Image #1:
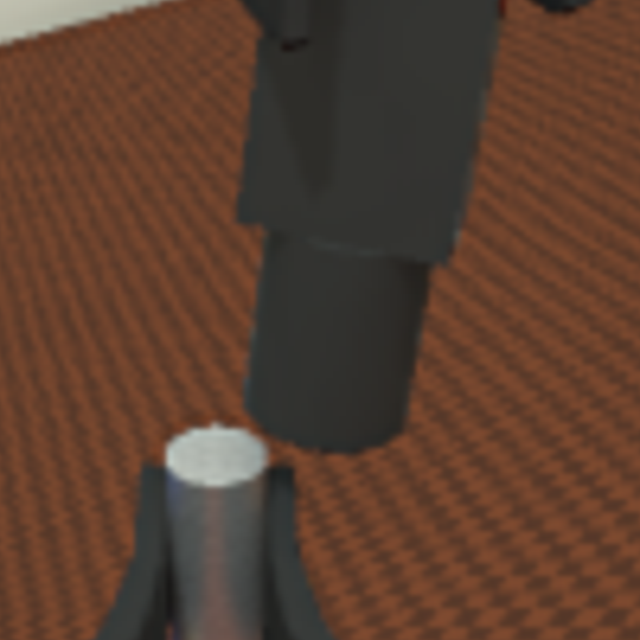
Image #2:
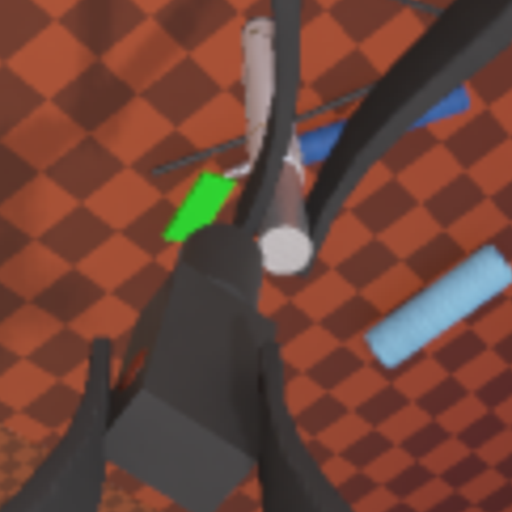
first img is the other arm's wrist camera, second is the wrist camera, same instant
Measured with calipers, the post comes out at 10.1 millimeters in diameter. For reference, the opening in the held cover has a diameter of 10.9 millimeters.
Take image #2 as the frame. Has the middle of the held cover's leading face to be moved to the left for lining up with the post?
no
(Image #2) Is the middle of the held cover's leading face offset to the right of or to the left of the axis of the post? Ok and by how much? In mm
12.1 mm left
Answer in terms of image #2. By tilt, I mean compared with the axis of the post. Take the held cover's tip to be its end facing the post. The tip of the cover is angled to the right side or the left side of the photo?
It is angled to the right side.
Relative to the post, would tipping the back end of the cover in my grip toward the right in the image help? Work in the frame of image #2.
Yes
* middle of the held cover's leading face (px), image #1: [324, 410]
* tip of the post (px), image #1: [215, 455]
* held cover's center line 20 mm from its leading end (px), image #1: [351, 232]
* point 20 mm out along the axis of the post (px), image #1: [214, 278]
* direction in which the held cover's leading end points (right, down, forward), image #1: [-0.11, 0.89, 0.44]
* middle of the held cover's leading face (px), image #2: [221, 261]
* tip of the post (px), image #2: [284, 250]
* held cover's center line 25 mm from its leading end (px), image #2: [205, 328]
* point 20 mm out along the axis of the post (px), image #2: [290, 303]
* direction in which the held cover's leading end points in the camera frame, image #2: [0.12, -0.40, 0.91]
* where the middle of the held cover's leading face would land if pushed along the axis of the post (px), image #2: [221, 257]
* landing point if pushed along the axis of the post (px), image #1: [323, 424]
